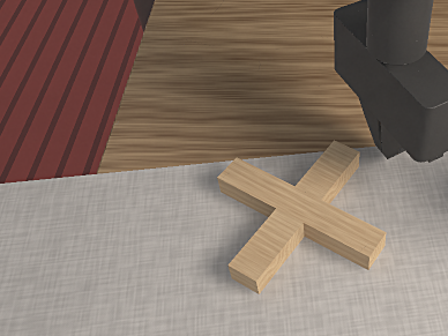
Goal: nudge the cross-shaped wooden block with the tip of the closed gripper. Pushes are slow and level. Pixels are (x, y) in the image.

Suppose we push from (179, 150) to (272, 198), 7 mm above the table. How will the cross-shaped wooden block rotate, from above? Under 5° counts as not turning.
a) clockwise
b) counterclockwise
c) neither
c
